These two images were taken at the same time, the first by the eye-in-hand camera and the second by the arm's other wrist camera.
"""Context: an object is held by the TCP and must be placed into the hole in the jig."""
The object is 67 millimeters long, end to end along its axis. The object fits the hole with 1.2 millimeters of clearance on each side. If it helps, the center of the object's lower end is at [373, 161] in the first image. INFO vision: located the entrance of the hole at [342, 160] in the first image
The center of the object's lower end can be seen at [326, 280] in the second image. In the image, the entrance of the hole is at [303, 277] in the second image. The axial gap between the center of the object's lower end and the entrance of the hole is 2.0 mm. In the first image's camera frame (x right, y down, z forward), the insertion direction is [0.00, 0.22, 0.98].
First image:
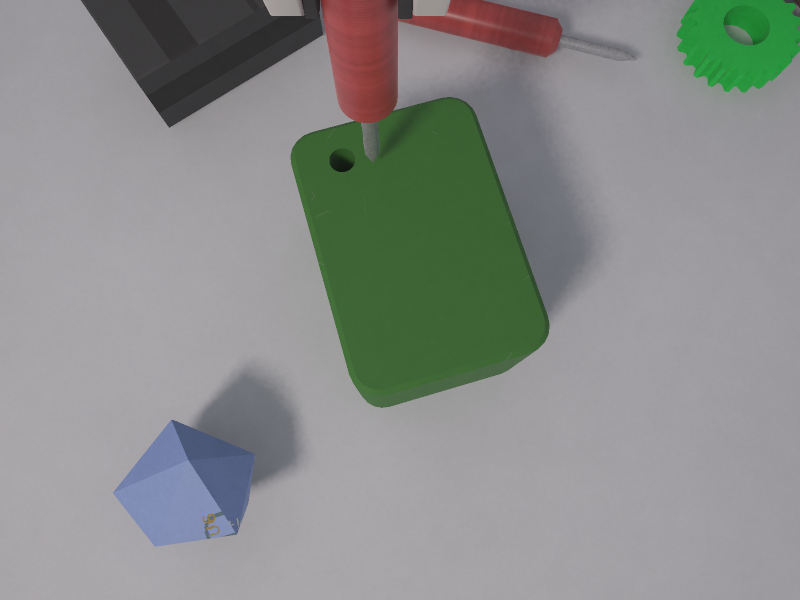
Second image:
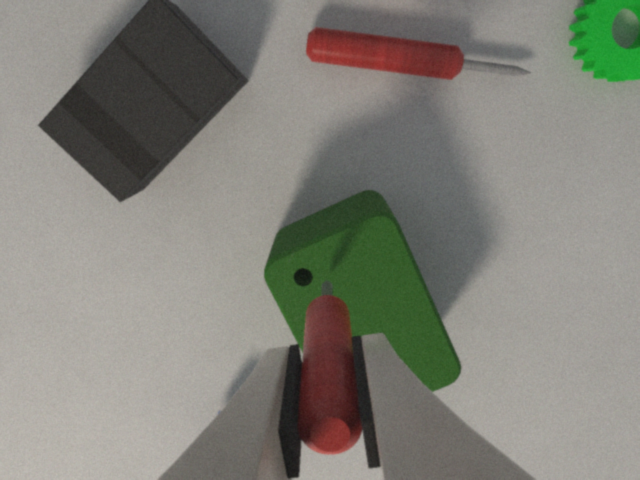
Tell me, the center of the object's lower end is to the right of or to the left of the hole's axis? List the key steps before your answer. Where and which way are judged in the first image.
Tip at [373, 161], hole at [342, 160]
Gap along the axis ≈ 2.0 mm
Pushed straight in, it lands at [373, 166]
Its miss has a component of 30.1 px to the right
Scale that way ≈ 4.92 px/mm
Offset = 30.1 / 4.92 = 6.1 mm
Final answer: Right
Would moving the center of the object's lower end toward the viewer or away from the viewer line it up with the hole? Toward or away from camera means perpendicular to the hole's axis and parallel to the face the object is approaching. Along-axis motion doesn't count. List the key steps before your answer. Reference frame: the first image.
The first image: tip at [373, 161], hole at [342, 160]
The second image: tip at [326, 280], hole at [303, 277]
Let g be the gap along the axis, d the offset away from the first image's camera, and s the offset to the right in the first image
s ≈ 6.1 mm
In the first image it looks -1.3 mm out along the axis: 0.46 g + 0.89 d - 0.05 s = -1.3
In the second image it looks 0.3 mm out along the axis: 0.33 g - 0.87 d - 0.37 s = 0.3
Solving: g = 2.0 mm, d = -2.2 mm
Final answer: Away
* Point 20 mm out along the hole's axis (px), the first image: [331, 105]
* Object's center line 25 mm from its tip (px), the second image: [327, 318]
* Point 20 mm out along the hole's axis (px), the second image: [300, 305]
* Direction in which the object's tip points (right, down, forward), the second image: [0.01, -0.25, 0.97]
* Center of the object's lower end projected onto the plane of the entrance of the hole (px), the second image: [326, 278]
